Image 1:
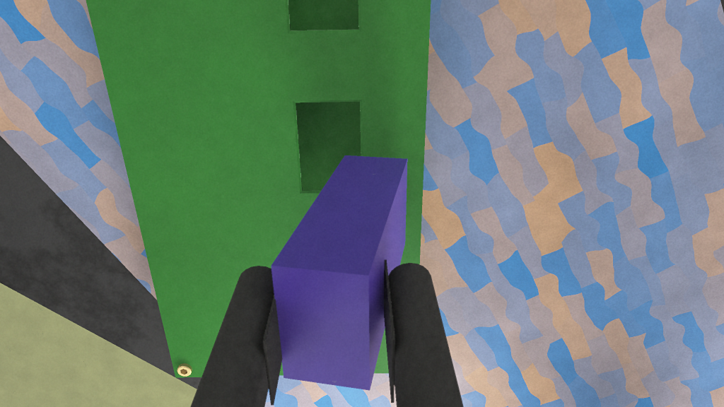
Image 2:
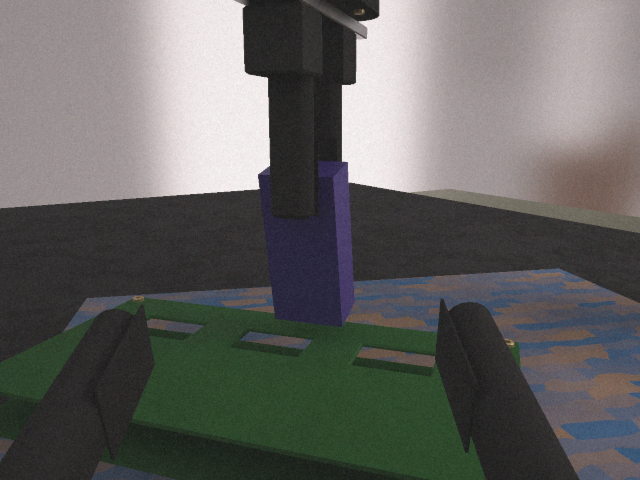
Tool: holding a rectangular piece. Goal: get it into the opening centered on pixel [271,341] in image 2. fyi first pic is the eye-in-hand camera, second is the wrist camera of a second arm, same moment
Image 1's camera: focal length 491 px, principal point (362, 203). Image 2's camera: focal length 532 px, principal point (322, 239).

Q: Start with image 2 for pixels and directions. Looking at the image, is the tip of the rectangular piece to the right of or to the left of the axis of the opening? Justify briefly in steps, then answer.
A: Tip at (315, 310), opening at (271, 341)
Gap along the axis ≈ 11.6 mm
Pushed straight in, it lands at (315, 332)
Its miss has a component of 44.0 px to the right
Scale that way ≈ 2.03 px/mm
Offset = 44.0 / 2.03 = 21.7 mm
=> right

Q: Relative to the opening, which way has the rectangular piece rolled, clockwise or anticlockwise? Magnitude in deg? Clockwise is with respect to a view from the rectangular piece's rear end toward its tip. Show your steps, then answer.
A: Across its tip, its midline runs from (283, 306) to (348, 314)
Matched to the opening, that would run from (283, 306) to (348, 314)
So it's rolled about 0°
=> 0 degrees

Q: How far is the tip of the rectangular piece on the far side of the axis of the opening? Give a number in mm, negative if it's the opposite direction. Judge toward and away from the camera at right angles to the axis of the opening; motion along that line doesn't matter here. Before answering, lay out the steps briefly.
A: Image 2: tip at (315, 310), opening at (271, 341)
Image 1: tip at (375, 200), opening at (329, 148)
Let g be the gap along the axis, d the offset away from image 2's camera, and s the offset to the right in image 2
s ≈ 21.6 mm
In image 2 it looks 14.1 mm out along the axis: 0.92 g + 0.4 d - 0.02 s = 14.1
In image 1 it looks 19.6 mm across the axis (right is positive): 0.85 d + 0.53 s = 19.6
Solving: g = 11.6 mm, d = 9.6 mm
=> 9.6

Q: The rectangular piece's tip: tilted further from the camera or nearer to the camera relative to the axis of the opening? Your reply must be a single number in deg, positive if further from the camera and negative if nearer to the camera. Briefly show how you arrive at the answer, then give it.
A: Tip at (315, 310)
30 mm back along its center line: (310, 256)
If it were straight, that would be at (315, 252)
The difference has a component of 3.1 px nearer to the camera
At about 0.52 px/mm, that's 3.1 / 0.52 = 6.0 mm
Its rear end leans asin(6.0 / 30) = 12° that way, so its tip points further from the camera
=> 12
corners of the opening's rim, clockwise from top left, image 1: (295, 103), (359, 102), (361, 190), (301, 191)
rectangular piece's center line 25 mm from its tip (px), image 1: (362, 232)
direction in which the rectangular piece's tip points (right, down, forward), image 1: [0.20, -0.43, 0.88]
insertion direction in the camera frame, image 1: [-0.01, -0.43, 0.90]
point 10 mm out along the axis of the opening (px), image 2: (271, 321)
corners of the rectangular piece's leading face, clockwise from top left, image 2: (291, 295), (354, 302), (342, 327), (275, 318)
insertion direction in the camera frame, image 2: [0.00, 0.98, 0.22]
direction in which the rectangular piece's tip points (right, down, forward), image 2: [0.07, 0.91, 0.41]
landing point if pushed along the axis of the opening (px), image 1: (374, 187)

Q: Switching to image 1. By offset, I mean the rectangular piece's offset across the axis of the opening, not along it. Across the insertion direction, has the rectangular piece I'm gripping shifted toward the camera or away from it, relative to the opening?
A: It has shifted away from the camera.

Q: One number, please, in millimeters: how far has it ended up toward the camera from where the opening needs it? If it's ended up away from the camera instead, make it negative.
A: -15.9 mm
